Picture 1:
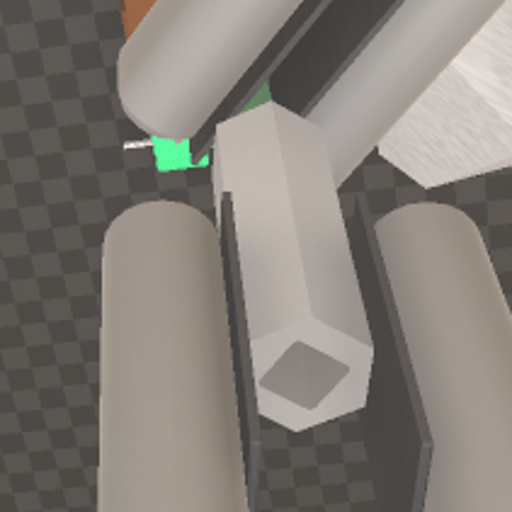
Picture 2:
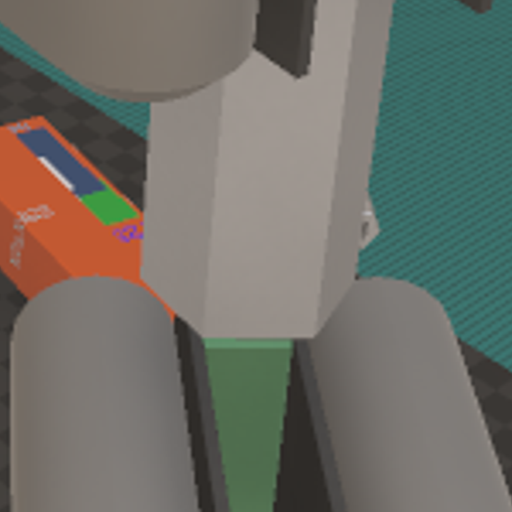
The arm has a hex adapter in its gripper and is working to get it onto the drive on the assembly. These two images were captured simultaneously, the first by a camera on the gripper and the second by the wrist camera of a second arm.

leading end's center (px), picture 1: (265, 150)
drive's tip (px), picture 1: (244, 140)
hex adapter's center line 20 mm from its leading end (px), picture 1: (282, 248)
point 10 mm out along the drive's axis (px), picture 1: (251, 184)
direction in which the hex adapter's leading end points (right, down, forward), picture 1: [0.02, -0.48, 0.88]
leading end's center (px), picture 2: (247, 282)
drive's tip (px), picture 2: (243, 320)
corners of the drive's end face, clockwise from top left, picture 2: (195, 292), (282, 293), (293, 348), (203, 348)
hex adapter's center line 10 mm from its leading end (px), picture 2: (259, 162)
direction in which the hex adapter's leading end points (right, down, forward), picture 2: [0.00, 0.83, 0.55]
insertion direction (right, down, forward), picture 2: [0.00, 0.83, 0.55]
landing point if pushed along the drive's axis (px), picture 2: (240, 347)
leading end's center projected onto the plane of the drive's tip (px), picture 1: (261, 125)
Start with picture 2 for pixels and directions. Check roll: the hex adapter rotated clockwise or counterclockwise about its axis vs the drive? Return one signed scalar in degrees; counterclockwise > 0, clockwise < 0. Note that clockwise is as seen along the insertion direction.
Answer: 0
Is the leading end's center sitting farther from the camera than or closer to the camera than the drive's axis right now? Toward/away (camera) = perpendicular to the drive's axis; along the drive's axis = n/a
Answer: closer
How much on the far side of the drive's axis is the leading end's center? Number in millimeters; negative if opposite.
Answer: -3.0
